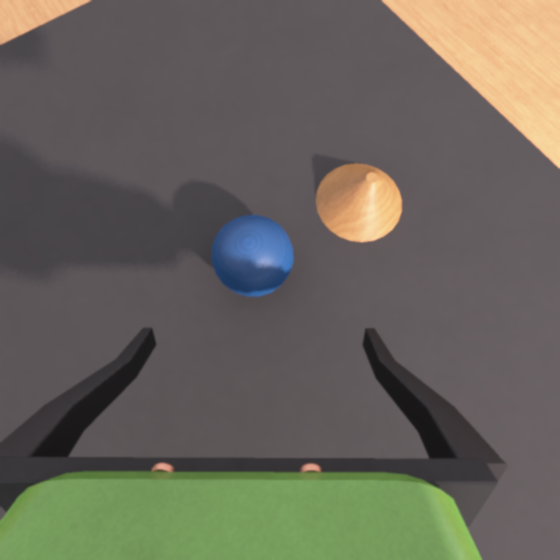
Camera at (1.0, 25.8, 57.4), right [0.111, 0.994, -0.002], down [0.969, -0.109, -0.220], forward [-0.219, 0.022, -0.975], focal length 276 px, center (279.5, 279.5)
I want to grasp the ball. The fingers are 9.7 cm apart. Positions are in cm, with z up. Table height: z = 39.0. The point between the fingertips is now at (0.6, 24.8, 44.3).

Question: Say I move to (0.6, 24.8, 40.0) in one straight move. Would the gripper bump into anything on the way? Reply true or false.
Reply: false

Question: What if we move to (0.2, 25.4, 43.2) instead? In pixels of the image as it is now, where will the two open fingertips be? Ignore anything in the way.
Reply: (175, 327) and (367, 328)

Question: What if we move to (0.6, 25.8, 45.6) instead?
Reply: (165, 333) and (397, 333)

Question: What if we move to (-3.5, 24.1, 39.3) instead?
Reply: (175, 277) and (320, 278)

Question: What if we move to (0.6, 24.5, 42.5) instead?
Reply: (164, 337) and (348, 338)

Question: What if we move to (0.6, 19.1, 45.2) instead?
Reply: (13, 350) and (238, 351)

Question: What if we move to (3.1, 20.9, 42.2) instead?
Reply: (97, 394) and (285, 395)
